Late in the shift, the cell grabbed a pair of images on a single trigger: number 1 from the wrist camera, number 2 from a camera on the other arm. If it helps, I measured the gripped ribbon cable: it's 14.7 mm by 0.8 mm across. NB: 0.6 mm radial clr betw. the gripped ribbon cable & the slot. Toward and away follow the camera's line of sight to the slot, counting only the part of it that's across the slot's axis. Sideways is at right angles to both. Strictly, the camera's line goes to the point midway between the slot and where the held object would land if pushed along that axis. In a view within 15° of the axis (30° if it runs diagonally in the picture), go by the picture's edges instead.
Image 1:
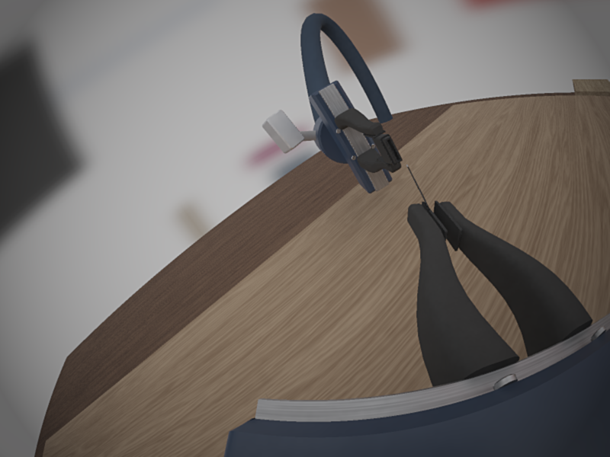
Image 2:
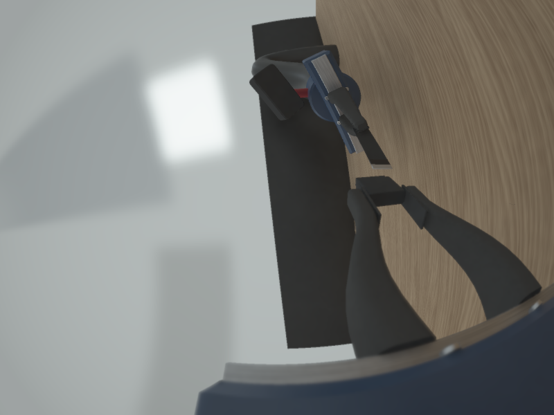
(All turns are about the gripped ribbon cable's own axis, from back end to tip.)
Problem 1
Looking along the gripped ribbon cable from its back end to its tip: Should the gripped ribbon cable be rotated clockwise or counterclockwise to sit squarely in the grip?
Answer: clockwise
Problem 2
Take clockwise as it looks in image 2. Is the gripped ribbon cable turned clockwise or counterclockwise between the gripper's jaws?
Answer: clockwise
